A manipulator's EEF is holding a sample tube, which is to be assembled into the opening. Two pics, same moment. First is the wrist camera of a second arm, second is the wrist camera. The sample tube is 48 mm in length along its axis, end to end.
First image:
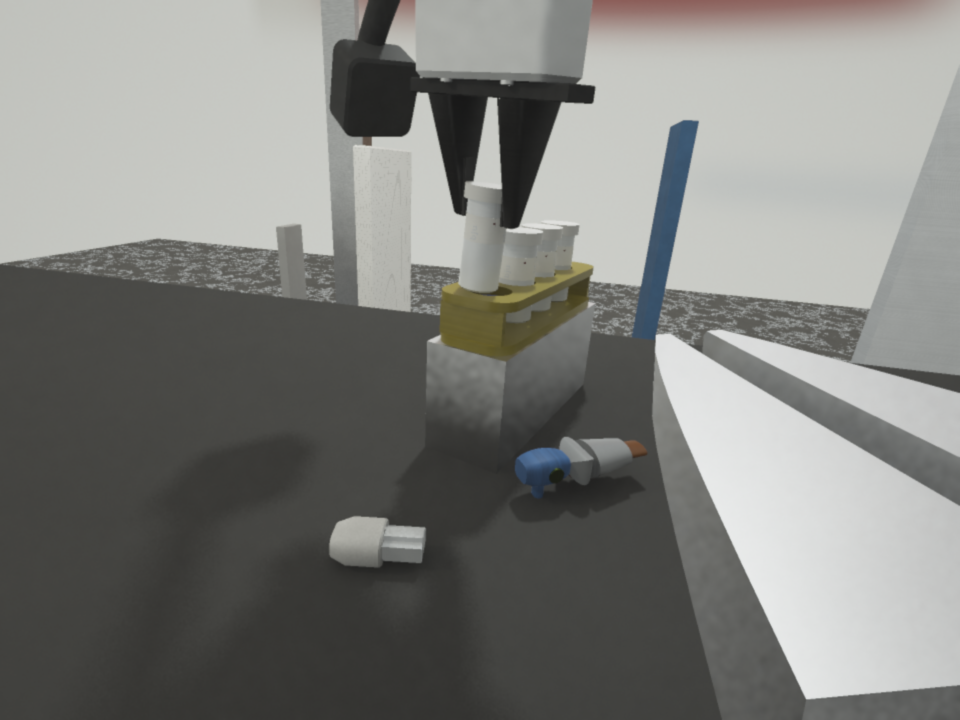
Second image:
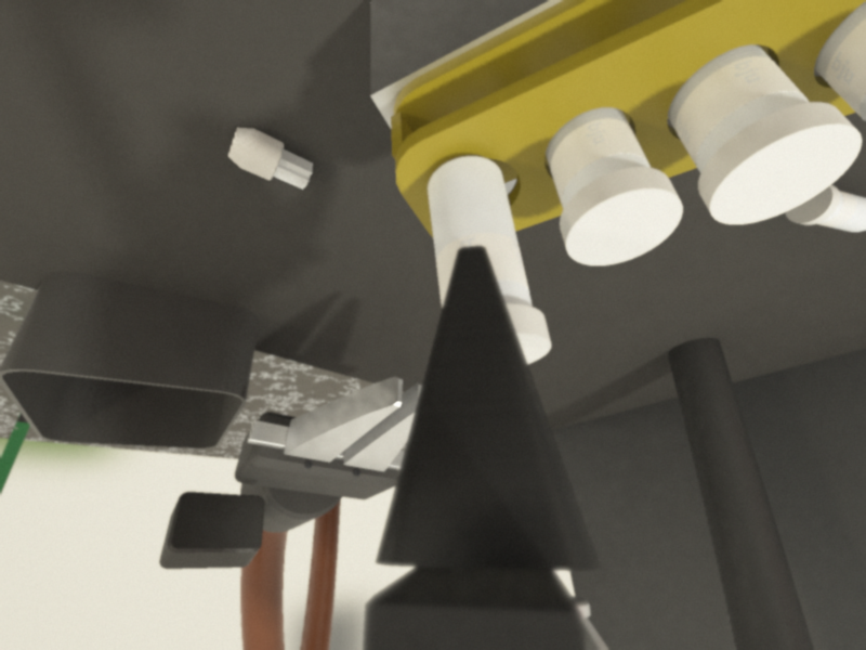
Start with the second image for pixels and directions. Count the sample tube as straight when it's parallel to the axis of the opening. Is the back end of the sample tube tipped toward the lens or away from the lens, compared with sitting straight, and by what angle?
Away from the lens, 5°
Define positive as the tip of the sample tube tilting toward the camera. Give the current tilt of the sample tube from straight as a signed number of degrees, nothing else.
5
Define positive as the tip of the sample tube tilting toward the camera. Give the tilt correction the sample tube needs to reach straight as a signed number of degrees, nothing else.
-5
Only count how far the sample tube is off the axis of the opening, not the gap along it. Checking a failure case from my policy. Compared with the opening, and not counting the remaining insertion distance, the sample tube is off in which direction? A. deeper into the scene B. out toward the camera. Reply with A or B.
B
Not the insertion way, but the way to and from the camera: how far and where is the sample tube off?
5.2 mm too close to the camera
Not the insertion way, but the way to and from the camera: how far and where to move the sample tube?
5.2 mm farther from the camera
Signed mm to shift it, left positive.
-3.6 mm
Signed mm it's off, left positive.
3.6 mm
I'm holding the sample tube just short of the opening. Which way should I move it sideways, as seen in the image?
Right.
